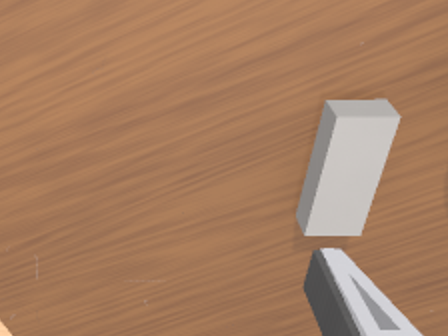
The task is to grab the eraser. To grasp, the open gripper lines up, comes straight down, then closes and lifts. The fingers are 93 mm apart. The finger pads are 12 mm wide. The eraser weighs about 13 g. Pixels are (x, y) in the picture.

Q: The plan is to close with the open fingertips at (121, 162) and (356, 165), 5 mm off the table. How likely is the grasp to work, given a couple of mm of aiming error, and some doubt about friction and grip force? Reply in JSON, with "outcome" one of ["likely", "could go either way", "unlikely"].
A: {"outcome": "unlikely"}
